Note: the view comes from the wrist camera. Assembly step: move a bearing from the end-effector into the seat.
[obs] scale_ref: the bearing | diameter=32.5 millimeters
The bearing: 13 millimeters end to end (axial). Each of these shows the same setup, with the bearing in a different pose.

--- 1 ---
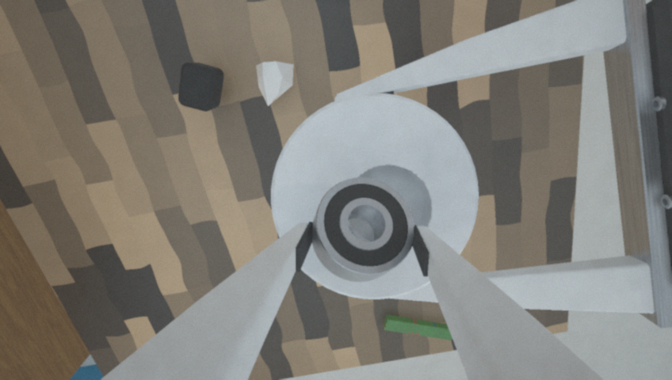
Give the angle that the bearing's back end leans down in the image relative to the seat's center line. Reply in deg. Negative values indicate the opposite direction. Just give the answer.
-29
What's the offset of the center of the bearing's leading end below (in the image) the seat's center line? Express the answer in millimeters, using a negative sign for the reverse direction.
8
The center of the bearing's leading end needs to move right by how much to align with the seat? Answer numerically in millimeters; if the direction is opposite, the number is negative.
12
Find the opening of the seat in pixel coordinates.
(388, 208)
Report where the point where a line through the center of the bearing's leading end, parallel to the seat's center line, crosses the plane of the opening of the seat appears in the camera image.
(356, 229)

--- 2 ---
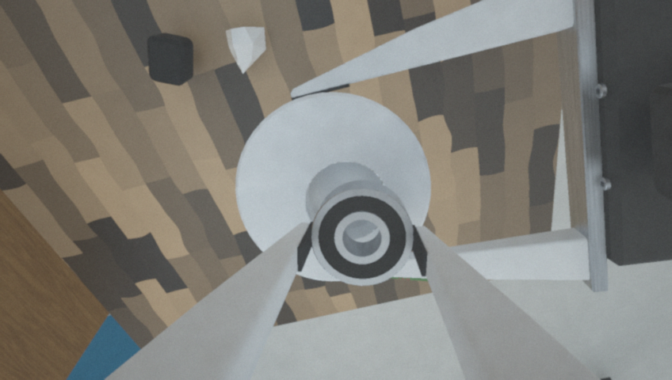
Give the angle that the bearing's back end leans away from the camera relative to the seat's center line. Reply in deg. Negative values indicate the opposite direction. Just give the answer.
-3
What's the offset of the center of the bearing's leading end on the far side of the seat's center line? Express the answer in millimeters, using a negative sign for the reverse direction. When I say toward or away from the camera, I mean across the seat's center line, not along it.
3
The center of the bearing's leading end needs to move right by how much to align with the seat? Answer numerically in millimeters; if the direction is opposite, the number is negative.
-5
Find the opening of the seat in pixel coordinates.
(346, 202)
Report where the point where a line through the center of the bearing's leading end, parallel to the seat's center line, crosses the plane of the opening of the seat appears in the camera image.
(359, 209)

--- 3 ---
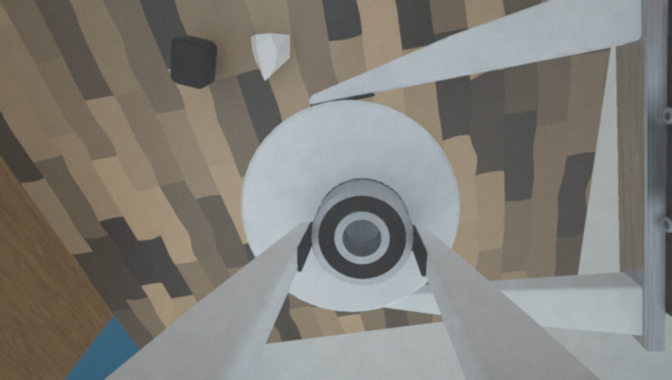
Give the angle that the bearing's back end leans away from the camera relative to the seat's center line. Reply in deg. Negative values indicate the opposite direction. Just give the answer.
0
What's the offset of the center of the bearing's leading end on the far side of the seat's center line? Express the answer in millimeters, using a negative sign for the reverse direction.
0
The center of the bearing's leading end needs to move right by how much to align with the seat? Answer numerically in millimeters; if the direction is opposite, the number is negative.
0
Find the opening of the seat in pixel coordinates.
(362, 223)
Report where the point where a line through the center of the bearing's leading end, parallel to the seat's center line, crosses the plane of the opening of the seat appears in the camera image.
(362, 223)
